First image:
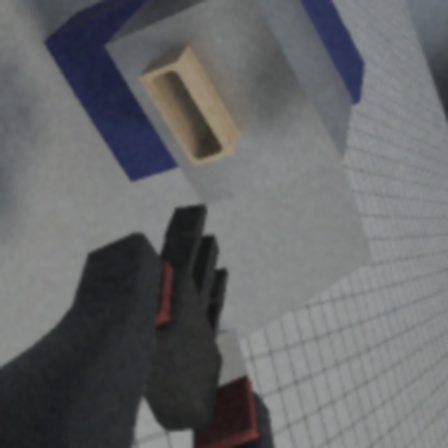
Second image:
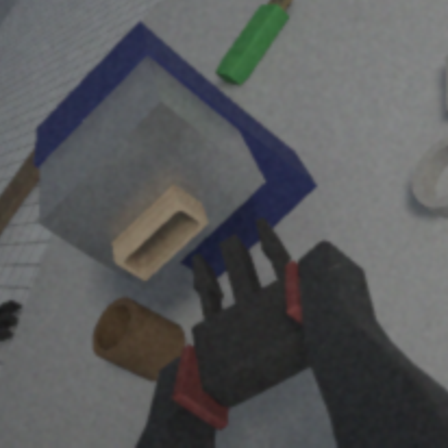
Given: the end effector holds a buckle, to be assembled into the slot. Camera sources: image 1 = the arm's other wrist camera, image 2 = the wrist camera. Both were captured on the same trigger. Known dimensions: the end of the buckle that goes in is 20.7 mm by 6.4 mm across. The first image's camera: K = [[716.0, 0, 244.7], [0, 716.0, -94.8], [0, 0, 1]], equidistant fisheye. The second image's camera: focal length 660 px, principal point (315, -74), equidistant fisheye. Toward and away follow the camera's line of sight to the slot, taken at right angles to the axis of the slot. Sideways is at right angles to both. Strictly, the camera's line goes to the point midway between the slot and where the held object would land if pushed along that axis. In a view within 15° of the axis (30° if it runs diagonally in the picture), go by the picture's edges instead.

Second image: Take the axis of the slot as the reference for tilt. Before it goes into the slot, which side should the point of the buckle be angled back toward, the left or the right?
It should be angled back toward the left.
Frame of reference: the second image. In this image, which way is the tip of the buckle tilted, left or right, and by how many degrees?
Right, 4 degrees
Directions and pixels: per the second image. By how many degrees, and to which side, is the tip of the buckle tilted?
4° to the right
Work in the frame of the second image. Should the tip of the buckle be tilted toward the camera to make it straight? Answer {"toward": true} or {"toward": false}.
{"toward": true}
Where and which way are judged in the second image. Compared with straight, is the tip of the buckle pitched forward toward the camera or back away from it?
The tip is pitched back away from the camera.
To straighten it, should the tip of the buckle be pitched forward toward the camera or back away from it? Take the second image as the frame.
The tip should be pitched forward toward the camera.
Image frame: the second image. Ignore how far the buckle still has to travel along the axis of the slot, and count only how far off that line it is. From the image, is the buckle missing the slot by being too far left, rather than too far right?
No
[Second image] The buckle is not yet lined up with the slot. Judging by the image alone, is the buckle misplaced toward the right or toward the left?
Toward the right
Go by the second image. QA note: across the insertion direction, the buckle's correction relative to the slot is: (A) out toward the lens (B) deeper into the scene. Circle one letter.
B
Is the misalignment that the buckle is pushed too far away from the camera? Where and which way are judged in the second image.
No
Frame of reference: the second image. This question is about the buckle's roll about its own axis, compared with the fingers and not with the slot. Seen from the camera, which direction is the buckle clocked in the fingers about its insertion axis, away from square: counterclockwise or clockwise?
clockwise
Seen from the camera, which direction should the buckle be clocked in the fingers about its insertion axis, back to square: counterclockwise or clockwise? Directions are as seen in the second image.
counterclockwise
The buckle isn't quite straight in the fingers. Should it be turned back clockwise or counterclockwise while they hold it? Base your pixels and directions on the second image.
It should be turned back counterclockwise, 15 degrees.
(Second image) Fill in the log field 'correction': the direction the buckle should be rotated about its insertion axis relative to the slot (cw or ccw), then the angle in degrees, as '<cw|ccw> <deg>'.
ccw 14
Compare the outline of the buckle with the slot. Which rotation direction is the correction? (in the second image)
Counterclockwise
